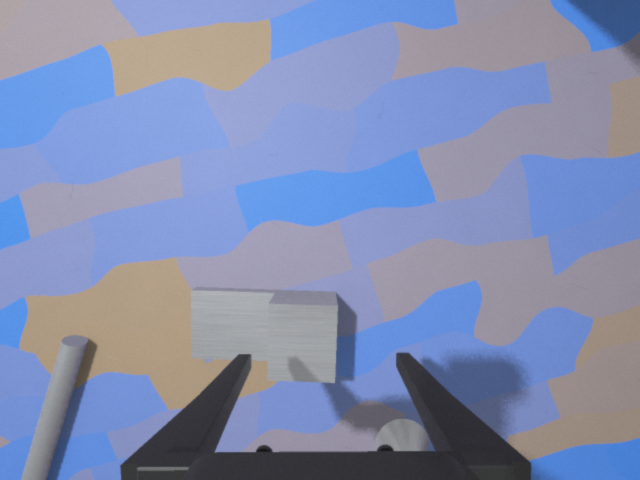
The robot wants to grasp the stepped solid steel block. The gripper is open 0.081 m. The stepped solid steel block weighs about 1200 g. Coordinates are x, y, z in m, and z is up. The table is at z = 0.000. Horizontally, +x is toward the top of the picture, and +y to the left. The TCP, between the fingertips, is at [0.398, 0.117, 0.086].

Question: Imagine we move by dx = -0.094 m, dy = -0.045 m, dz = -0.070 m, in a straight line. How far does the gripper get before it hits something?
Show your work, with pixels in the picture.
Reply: Path of the gripper's tip: [323, 359] to [378, 428]
Height above the table: 0.086 m to 0.017 m
Nothing is in the way.
Answer: All the way
